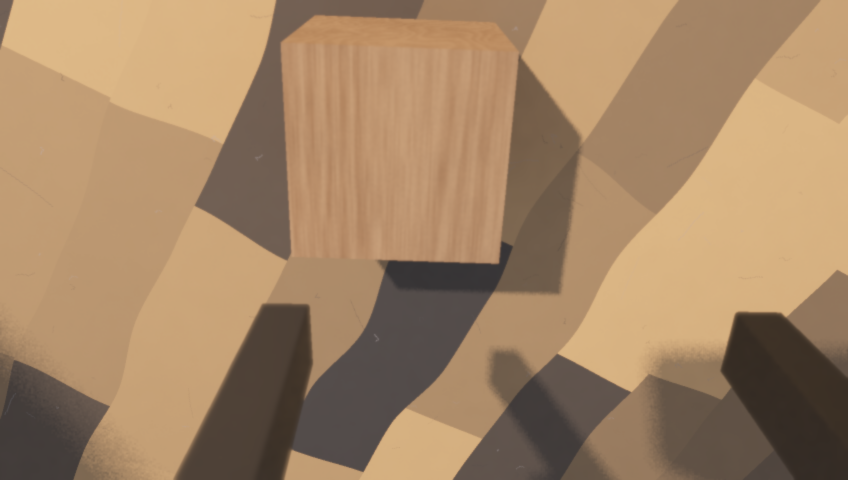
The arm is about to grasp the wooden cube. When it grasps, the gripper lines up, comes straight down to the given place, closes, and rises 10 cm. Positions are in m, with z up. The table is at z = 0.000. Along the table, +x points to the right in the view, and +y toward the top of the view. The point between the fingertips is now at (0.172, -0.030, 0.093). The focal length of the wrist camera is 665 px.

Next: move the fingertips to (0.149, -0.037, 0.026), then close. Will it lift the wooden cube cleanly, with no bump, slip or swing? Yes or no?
Yes

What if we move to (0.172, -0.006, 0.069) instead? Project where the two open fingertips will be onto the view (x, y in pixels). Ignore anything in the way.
(322, 150) and (696, 158)

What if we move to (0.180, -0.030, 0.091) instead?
(364, 326) and (770, 333)

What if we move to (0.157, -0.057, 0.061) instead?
(276, 359) and (578, 364)

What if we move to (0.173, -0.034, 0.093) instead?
(319, 357) and (729, 364)
